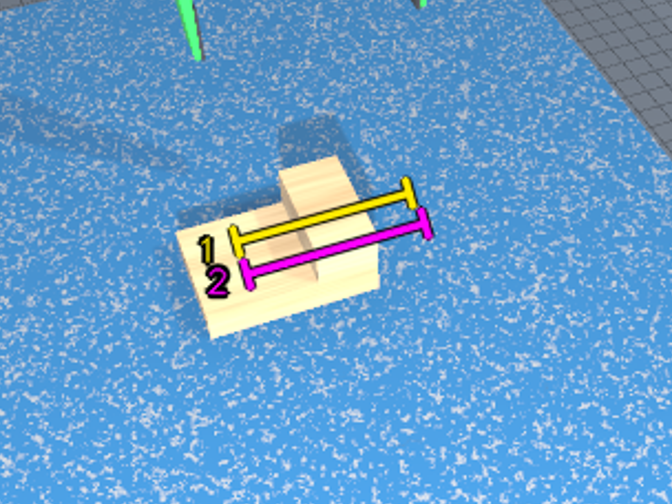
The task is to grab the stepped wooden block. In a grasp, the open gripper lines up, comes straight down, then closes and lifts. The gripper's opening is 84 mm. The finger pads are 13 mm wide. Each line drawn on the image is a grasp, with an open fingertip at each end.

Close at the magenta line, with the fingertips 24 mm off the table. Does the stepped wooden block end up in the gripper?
Yes
